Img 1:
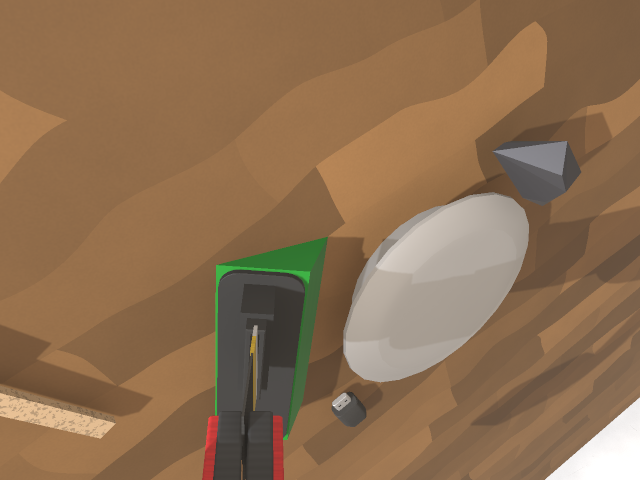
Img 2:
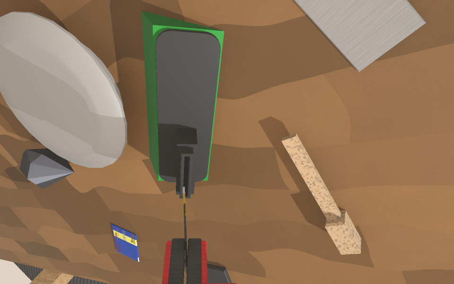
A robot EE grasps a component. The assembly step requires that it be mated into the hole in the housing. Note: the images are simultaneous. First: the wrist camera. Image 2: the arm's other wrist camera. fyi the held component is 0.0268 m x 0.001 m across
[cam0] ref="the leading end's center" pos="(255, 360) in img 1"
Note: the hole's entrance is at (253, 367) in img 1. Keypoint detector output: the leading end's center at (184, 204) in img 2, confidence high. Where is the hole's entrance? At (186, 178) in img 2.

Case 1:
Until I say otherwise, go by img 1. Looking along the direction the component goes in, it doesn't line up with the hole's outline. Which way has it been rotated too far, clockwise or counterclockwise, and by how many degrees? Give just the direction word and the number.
counterclockwise 3
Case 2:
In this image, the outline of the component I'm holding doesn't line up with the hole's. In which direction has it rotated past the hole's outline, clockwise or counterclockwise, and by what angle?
Counterclockwise, 3°.
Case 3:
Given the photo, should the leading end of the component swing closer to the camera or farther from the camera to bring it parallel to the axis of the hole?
closer
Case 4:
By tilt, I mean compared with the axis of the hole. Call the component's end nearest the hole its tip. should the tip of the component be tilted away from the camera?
no
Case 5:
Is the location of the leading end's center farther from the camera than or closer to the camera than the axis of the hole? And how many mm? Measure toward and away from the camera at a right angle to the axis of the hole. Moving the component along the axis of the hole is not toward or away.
closer, 11.5 mm
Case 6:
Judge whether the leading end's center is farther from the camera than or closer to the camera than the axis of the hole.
closer
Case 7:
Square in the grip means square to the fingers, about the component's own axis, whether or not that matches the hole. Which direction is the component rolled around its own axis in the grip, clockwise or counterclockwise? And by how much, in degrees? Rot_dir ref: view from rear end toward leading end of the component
counterclockwise, 2 degrees
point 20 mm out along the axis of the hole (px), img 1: (248, 423)
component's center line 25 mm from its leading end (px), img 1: (245, 437)
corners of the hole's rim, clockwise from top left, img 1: (251, 334), (259, 335), (255, 396), (247, 396)
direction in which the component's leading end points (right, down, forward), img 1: [0.00, -0.55, 0.84]
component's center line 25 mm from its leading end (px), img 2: (186, 249)
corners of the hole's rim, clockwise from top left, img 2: (184, 156), (189, 156), (187, 196), (182, 196)
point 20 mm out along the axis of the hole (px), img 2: (186, 209)
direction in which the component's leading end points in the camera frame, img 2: [-0.15, -0.64, 0.75]
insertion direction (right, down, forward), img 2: [-0.12, -0.62, 0.78]
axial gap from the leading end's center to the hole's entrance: 7.3 mm
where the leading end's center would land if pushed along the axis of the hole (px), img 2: (184, 193)
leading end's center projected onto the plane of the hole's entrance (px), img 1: (257, 341)
